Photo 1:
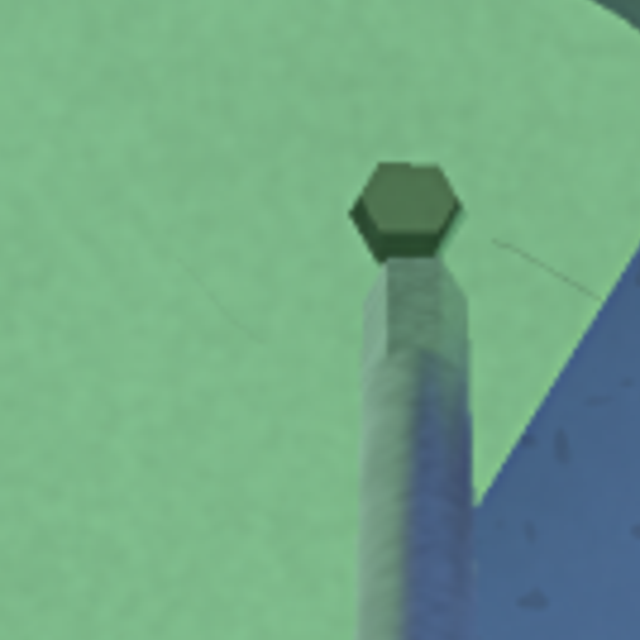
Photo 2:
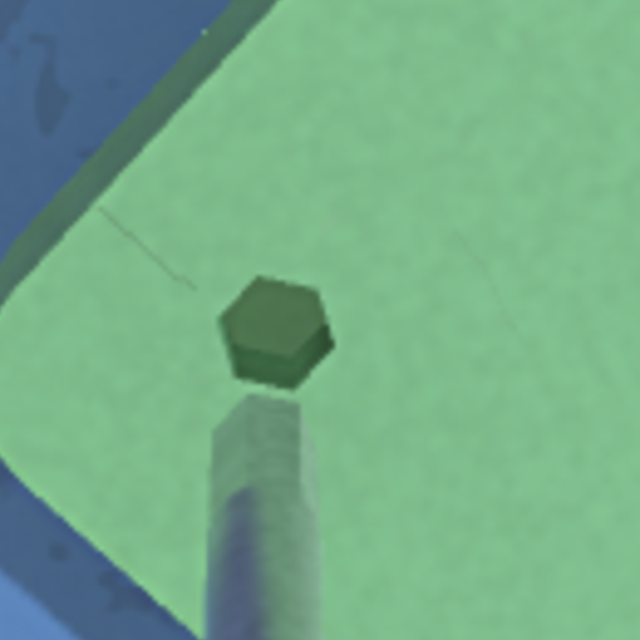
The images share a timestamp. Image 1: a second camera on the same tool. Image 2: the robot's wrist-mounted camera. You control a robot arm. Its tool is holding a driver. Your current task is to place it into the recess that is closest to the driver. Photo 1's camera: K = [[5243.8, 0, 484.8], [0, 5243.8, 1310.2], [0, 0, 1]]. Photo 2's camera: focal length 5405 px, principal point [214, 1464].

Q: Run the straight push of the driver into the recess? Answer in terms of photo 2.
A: Yes. It's lined up and straight, so slide it straight in.
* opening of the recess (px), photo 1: [408, 214]
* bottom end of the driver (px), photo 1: [415, 299]
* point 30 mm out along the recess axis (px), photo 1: [392, 515]
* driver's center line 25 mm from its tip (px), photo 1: [416, 581]
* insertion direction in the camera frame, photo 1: [0.00, -0.46, 0.89]
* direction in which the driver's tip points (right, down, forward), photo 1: [-0.01, -0.47, 0.88]
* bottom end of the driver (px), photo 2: [264, 441]
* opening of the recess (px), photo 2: [275, 333]
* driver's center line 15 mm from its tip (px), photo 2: [263, 592]
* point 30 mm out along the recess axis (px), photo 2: [288, 639]
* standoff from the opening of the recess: 10.8 mm
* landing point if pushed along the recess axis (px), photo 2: [261, 342]
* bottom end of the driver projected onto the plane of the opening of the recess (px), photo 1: [419, 203]

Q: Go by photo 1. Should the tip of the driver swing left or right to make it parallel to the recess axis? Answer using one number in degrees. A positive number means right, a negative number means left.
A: 1

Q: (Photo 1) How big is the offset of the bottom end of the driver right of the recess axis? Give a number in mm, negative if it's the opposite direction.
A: 0.4
